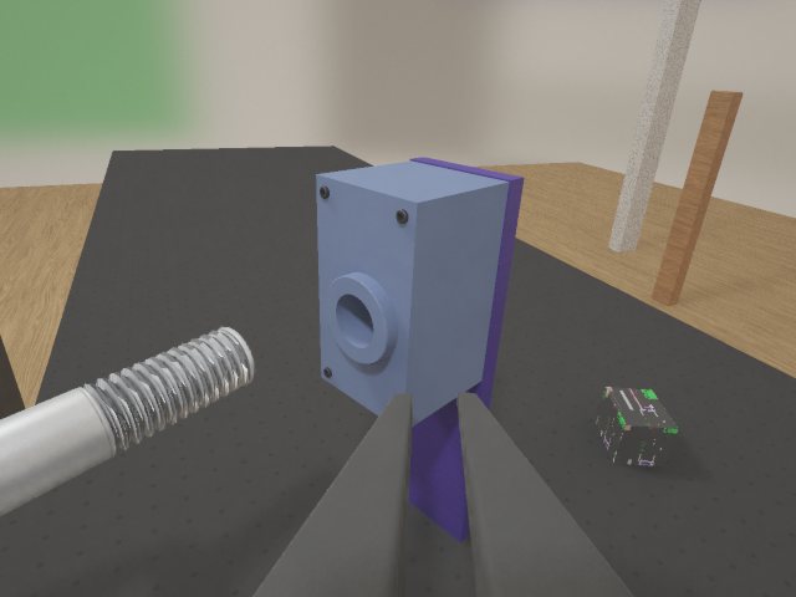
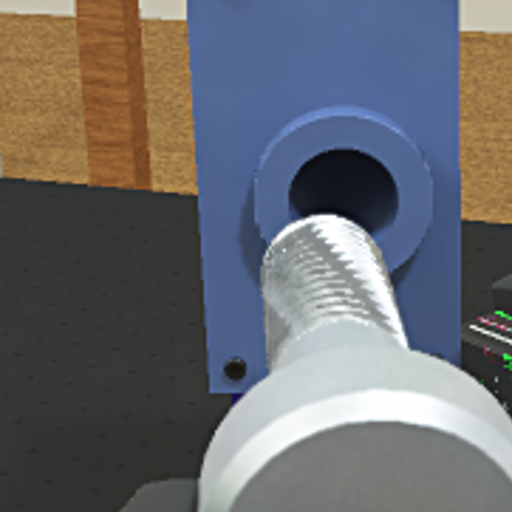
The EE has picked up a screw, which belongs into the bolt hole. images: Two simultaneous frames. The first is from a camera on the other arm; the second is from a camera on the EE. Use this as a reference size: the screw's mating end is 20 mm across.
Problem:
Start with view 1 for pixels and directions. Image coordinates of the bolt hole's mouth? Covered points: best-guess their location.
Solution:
(354, 321)

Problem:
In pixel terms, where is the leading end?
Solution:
(237, 355)

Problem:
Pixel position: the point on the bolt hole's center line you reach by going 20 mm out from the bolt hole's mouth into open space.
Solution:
(309, 339)

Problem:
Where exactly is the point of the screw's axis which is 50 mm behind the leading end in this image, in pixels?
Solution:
(57, 440)

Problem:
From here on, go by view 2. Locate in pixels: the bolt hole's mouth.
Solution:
(343, 201)

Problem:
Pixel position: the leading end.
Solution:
(322, 271)

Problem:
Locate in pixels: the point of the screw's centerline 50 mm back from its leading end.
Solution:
(349, 415)

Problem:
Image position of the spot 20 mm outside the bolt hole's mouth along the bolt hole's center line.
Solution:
(342, 236)

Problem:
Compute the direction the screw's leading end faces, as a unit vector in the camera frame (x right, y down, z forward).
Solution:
[-0.03, -0.32, 0.95]

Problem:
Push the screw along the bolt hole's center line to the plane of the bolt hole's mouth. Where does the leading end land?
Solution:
(326, 188)

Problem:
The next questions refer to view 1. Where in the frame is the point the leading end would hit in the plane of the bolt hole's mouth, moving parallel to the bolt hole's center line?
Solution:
(348, 311)

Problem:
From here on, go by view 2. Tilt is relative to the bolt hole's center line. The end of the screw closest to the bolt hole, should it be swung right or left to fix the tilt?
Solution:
It should be swung right.

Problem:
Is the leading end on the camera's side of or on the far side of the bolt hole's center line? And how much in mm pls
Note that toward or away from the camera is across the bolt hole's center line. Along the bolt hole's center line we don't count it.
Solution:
Camera's side, 2.6 mm

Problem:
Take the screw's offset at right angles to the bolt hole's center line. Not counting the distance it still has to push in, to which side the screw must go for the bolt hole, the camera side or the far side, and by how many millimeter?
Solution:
To the far side, 2.6 mm.
